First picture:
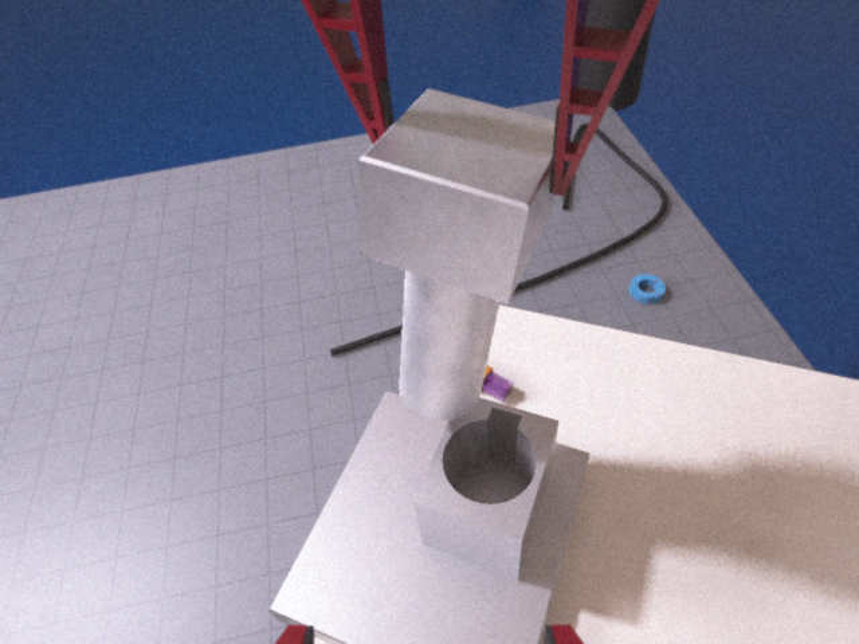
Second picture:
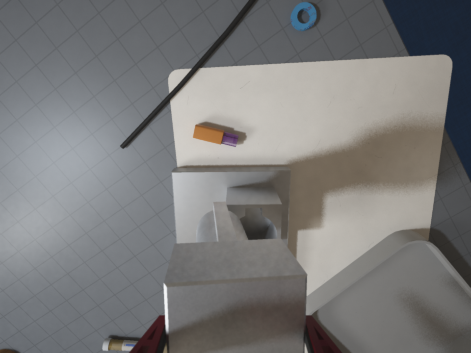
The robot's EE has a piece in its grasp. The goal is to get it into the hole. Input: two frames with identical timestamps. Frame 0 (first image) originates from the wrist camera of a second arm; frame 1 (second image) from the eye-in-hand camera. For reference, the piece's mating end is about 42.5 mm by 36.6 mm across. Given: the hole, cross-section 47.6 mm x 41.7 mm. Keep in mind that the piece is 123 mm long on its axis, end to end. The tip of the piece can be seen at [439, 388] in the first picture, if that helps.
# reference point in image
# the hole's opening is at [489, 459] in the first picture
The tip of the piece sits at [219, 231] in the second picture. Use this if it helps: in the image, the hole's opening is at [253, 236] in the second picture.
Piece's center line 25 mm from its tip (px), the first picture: [444, 351]
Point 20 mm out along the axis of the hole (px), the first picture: [488, 436]
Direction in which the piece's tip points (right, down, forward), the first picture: [-0.07, 0.69, 0.72]
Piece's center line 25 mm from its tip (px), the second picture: [221, 243]
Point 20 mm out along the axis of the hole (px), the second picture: [255, 247]
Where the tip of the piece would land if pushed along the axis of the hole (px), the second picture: [221, 220]
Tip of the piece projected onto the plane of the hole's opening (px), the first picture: [442, 413]

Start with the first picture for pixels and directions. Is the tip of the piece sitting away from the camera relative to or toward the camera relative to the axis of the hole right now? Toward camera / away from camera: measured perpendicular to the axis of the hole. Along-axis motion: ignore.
Away

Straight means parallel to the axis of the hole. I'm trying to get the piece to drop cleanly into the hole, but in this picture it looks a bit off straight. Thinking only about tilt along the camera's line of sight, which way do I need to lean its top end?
Toward the camera

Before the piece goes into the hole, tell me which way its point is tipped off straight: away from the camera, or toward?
Toward

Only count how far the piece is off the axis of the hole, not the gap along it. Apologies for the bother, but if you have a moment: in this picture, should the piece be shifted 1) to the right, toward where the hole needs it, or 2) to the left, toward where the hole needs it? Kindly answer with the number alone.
1

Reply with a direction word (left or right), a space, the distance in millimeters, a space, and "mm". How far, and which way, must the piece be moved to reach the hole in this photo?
right 19.9 mm

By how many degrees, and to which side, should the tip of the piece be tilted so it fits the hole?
8° to the right

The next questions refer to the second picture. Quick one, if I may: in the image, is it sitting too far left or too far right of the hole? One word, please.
left

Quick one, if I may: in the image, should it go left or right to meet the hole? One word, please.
right
